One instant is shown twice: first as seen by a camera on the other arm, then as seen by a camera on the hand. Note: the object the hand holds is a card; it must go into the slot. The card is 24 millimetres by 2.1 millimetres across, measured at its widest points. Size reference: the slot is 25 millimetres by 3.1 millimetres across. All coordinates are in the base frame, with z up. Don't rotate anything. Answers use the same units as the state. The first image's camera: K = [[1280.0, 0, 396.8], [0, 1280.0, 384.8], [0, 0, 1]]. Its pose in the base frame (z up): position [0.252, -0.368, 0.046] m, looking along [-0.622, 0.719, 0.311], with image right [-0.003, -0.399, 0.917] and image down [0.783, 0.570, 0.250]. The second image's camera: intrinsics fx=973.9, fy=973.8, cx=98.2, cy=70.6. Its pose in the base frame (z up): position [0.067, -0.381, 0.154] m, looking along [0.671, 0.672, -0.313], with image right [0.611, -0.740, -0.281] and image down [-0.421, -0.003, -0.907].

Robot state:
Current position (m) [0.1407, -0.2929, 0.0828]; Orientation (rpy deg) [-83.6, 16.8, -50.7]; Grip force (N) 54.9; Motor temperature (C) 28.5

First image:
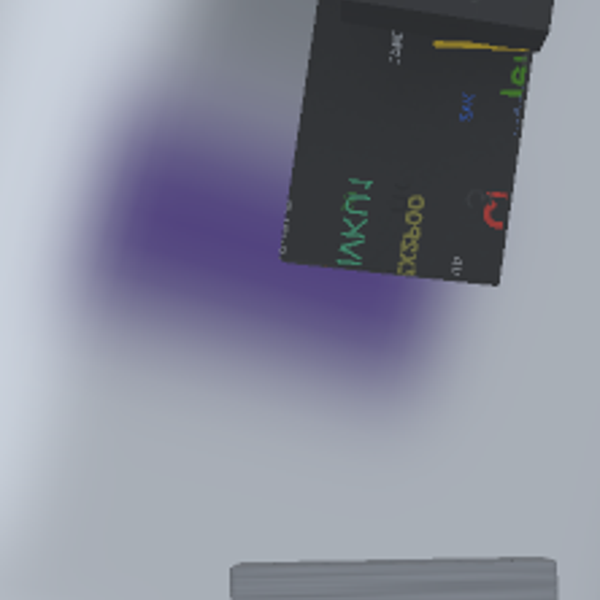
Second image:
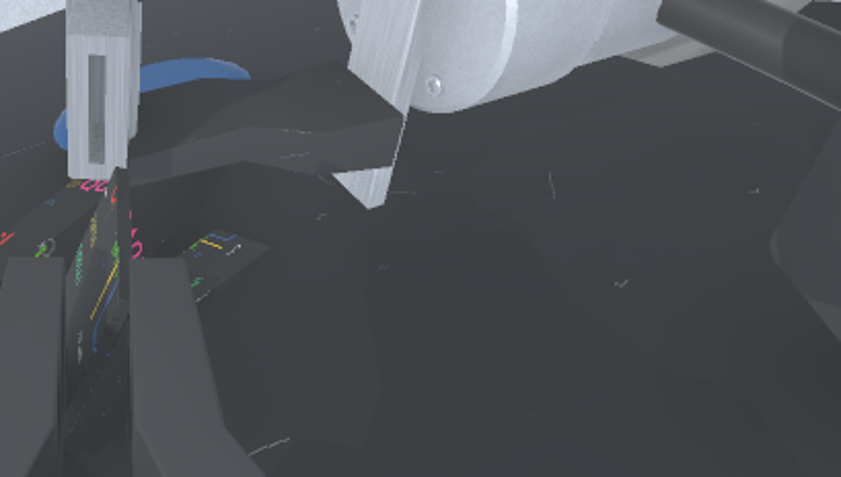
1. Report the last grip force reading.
54.9 N
